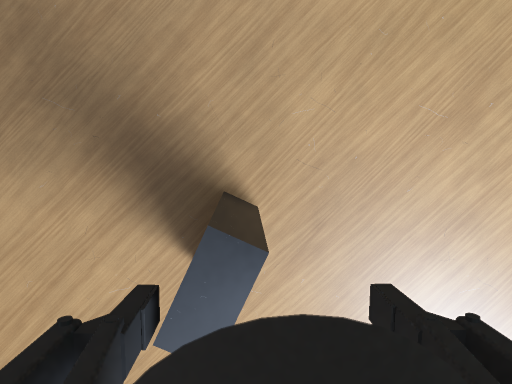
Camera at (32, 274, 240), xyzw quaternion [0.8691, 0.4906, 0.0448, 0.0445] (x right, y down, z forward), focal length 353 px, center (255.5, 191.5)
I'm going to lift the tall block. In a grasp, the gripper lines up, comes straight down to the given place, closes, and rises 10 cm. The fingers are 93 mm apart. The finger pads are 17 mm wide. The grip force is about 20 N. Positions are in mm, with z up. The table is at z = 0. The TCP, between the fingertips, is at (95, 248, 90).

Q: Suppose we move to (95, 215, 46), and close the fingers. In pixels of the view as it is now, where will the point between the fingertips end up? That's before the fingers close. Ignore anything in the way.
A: (211, 296)

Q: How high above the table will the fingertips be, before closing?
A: 46 mm

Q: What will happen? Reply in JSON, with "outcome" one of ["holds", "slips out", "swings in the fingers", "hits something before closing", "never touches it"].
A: {"outcome": "holds"}

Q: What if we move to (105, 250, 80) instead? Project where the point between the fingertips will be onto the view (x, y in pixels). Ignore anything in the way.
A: (278, 305)

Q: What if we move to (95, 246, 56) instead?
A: (259, 276)

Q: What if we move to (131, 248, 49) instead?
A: (292, 321)

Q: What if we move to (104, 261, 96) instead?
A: (302, 309)

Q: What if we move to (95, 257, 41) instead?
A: (274, 257)

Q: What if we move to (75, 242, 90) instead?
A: (230, 270)
